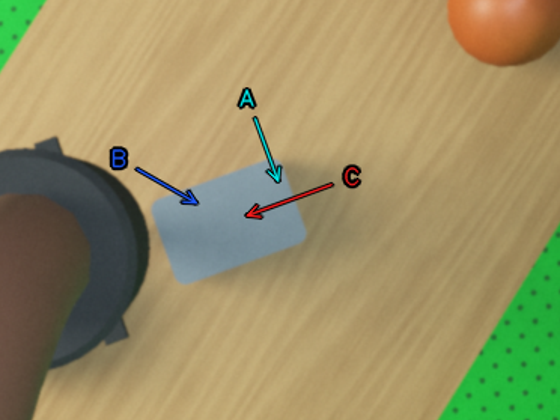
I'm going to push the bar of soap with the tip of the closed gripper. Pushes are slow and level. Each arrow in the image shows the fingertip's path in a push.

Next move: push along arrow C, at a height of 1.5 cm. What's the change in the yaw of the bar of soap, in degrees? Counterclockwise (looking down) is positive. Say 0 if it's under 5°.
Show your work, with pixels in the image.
The push goes from (331, 184) to (247, 215).
In the image, it goes mostly left.
The center of mass is at (228, 220).
The push's line passes through the center of mass.
Pushing left, through the center of mass, slides it with almost no turn.
Answer: 0
